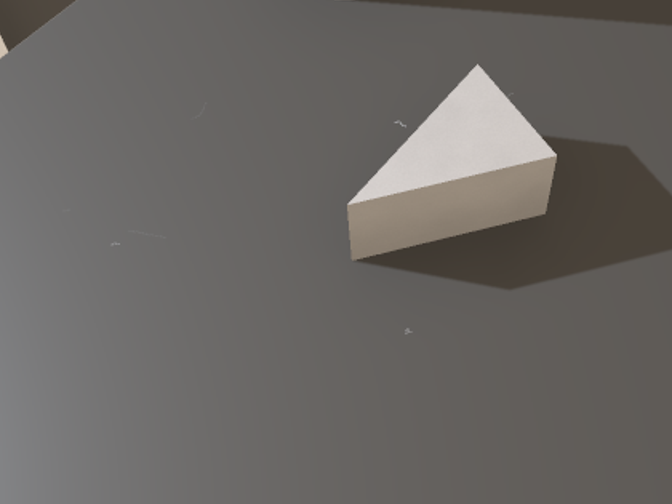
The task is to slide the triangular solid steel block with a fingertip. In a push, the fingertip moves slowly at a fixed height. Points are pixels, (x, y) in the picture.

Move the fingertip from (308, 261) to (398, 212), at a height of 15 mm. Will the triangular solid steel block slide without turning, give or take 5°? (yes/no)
yes
